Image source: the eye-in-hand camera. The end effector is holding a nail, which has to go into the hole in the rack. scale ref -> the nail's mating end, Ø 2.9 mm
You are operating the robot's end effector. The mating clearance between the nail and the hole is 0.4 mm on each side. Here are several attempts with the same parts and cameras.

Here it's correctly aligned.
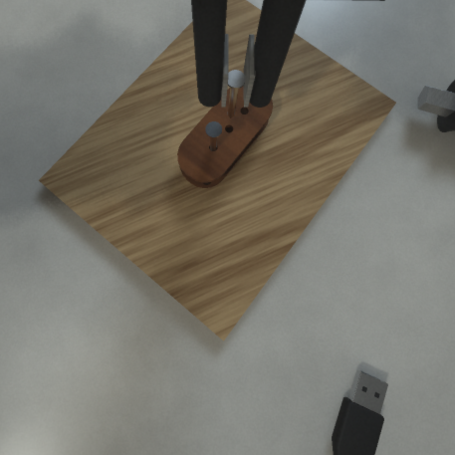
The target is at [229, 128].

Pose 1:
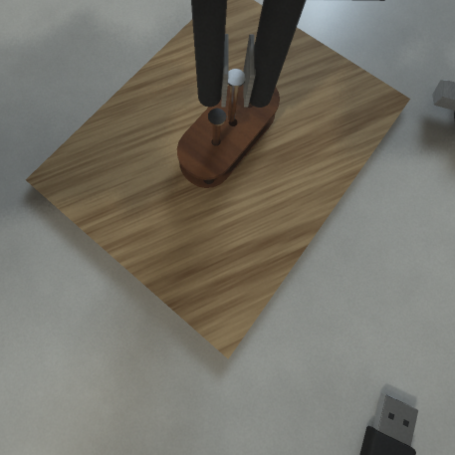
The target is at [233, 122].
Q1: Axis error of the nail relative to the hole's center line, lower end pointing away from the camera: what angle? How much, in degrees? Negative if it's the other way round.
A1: 0.0
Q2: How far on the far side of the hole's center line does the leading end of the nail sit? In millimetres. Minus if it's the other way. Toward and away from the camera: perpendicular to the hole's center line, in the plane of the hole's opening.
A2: -0.3
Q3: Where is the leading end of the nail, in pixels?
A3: [230, 122]

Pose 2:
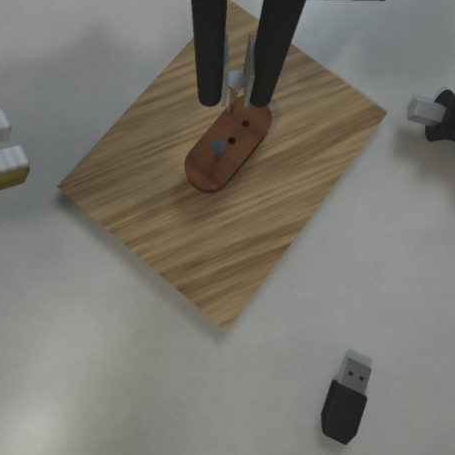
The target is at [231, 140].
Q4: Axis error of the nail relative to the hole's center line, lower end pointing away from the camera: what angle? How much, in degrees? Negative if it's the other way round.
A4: 0.0
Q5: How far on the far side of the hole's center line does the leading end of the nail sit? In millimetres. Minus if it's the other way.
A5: 2.9
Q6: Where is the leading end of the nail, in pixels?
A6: [230, 114]

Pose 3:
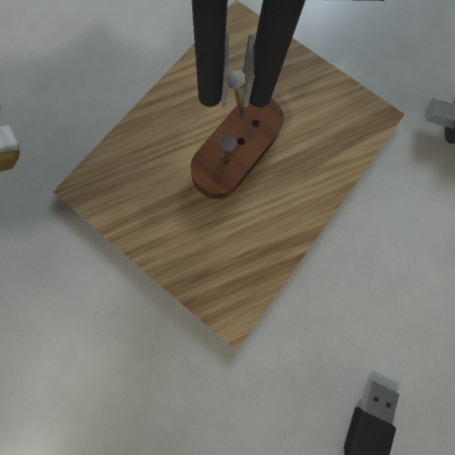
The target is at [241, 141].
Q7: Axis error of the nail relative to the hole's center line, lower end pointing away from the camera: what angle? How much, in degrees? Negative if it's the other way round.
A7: 2.3
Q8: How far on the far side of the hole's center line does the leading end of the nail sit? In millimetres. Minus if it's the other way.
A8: 4.0
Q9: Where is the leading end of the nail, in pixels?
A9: [242, 117]

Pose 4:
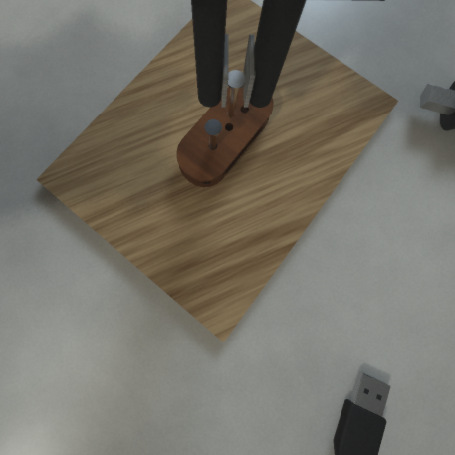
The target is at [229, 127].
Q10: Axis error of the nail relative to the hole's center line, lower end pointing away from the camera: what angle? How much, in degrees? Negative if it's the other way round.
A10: 0.0
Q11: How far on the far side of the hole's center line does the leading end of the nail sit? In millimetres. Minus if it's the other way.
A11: 0.2
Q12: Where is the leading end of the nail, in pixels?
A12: [230, 118]

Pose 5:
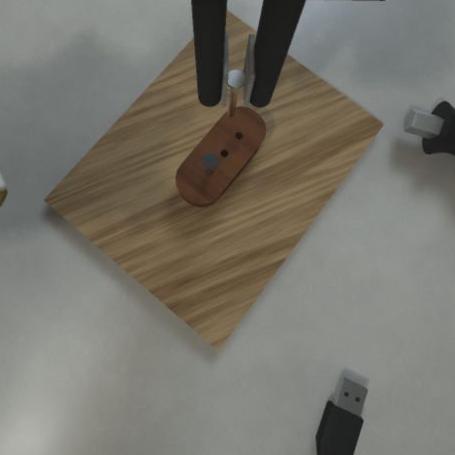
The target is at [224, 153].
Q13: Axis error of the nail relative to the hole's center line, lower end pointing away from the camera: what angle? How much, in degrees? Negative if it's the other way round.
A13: -2.7
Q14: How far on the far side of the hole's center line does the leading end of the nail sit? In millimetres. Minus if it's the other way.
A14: 9.0
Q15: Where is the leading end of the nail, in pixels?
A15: [230, 118]
